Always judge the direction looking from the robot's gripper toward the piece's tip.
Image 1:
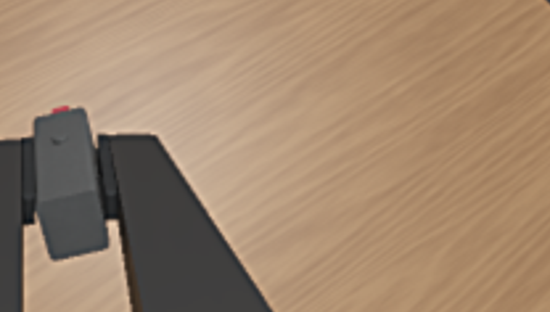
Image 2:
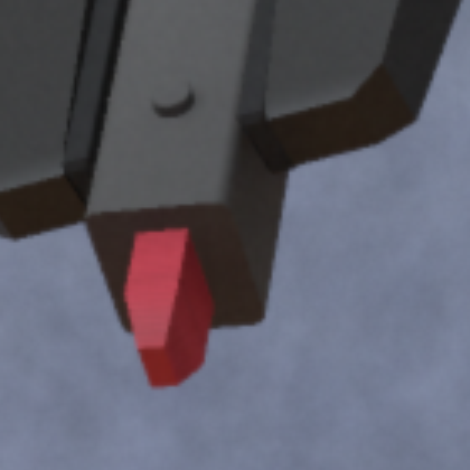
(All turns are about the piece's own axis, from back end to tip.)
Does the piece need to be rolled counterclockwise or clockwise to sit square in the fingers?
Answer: Clockwise
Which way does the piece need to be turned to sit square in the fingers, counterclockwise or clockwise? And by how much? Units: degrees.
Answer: Clockwise, 12°
